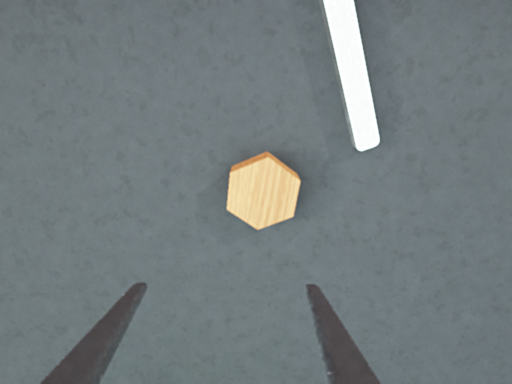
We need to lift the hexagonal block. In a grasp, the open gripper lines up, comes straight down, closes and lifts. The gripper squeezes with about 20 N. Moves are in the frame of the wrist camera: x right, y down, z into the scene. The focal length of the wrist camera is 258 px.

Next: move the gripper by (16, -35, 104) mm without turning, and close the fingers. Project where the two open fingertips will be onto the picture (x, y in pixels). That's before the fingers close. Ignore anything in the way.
(220, 196) and (300, 197)

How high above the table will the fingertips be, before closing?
11 mm

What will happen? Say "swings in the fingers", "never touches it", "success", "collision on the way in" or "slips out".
success

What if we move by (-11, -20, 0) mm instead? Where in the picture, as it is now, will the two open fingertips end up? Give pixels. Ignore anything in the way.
(120, 237) and (279, 238)
